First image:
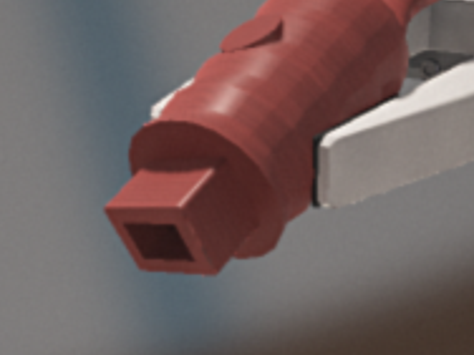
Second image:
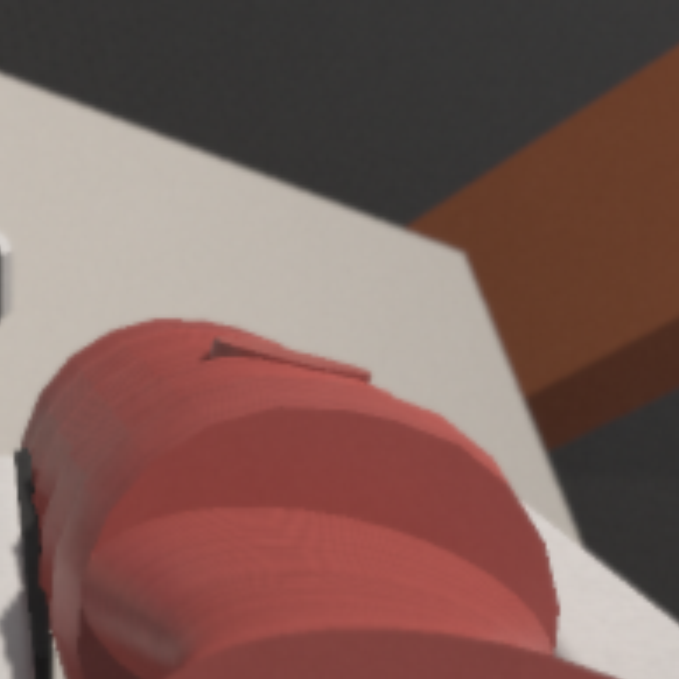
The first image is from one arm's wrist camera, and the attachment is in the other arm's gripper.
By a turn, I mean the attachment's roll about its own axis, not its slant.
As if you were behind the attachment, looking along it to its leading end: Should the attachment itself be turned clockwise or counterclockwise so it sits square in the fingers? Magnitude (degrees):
14° counterclockwise
